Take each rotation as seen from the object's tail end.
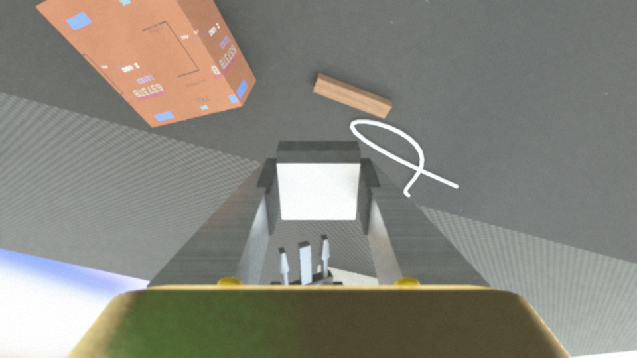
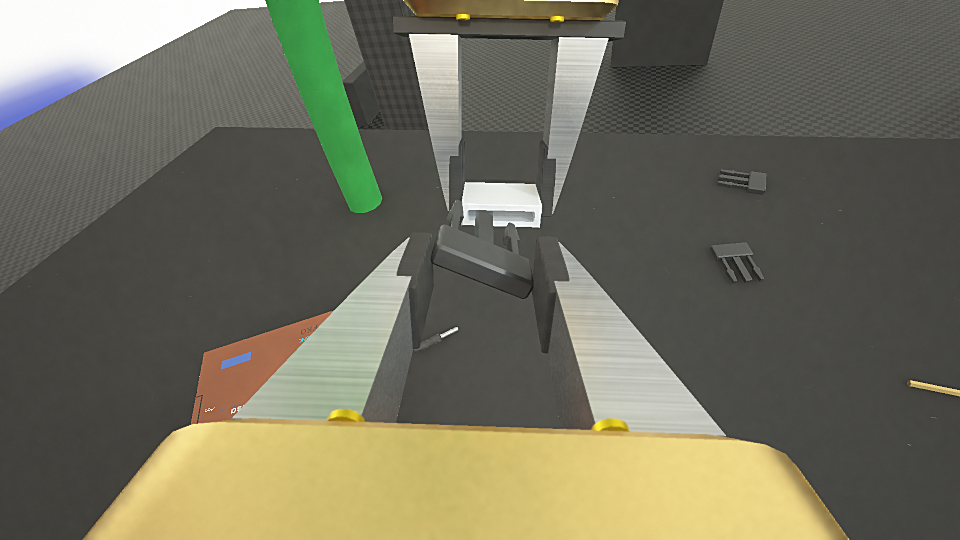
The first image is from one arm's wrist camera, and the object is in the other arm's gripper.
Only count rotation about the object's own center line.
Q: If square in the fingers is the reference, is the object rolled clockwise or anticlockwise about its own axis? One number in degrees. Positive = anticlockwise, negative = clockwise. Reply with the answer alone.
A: -22.8
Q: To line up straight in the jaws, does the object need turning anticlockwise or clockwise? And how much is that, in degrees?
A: anticlockwise, 22.8 degrees
